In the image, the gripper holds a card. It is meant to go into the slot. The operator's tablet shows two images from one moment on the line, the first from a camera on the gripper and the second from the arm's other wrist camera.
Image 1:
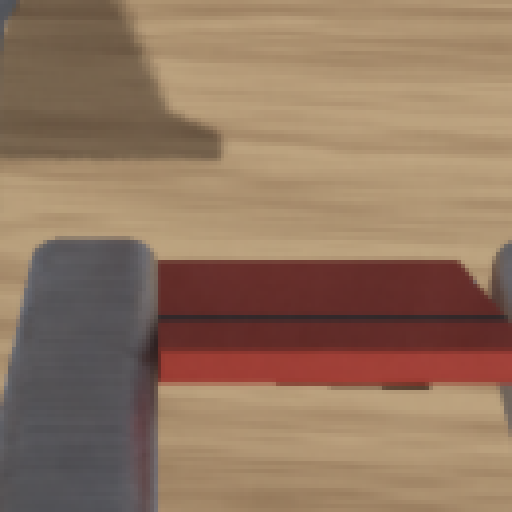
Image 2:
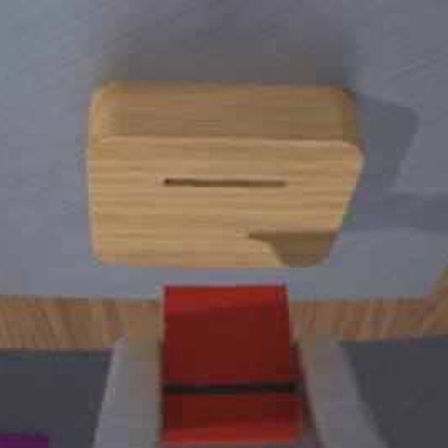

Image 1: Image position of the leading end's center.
x=308, y=273

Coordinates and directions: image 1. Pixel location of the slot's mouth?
x=291, y=370

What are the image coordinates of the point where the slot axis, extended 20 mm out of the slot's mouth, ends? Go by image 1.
x=308, y=430

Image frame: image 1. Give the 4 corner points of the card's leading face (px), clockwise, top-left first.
x=157, y=260, x=458, y=260, x=459, y=287, x=157, y=287

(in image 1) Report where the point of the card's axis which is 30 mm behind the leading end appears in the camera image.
x=343, y=359

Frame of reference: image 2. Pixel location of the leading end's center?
x=225, y=287

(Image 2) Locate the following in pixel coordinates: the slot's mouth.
x=226, y=183

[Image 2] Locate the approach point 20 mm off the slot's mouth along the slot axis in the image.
x=231, y=271

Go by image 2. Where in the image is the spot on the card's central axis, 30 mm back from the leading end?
x=231, y=432

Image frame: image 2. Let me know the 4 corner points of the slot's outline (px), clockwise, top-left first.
x=164, y=178, x=288, y=180, x=286, y=188, x=164, y=186

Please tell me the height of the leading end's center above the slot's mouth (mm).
17 mm

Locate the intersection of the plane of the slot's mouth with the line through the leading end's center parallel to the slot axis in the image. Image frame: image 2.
x=221, y=215

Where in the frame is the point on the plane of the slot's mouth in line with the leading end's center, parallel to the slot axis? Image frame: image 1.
x=293, y=237

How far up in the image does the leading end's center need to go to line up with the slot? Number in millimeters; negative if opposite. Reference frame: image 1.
-11

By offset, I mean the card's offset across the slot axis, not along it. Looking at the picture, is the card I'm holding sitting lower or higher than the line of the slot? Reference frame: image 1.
higher

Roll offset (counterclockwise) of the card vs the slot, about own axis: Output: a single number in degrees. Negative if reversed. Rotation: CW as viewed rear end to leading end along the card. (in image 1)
2

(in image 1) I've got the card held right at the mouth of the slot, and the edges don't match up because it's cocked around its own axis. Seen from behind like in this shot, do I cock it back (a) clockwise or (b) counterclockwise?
a

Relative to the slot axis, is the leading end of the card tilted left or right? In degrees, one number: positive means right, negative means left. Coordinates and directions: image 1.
0
